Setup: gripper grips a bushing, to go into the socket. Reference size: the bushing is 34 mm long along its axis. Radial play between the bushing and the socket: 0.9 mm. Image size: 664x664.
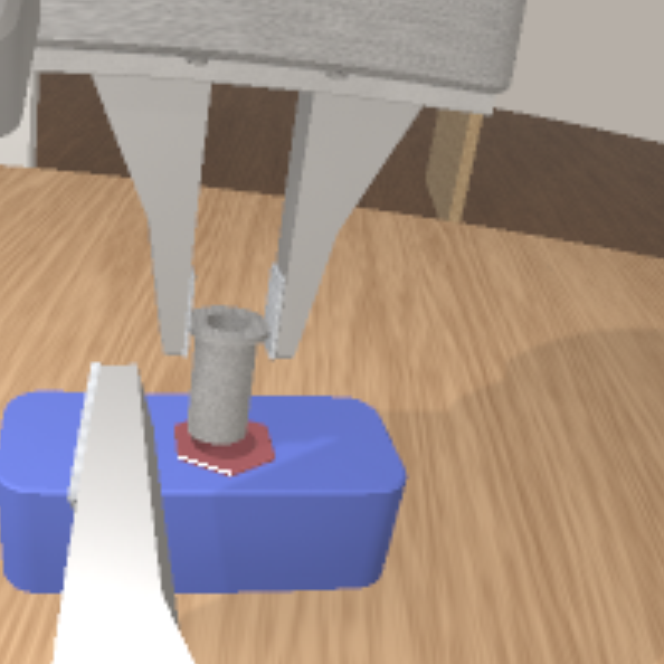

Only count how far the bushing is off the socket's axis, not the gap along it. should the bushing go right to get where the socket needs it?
yes

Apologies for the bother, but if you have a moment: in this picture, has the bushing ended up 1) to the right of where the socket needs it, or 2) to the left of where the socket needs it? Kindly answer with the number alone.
2

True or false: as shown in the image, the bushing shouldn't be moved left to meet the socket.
True
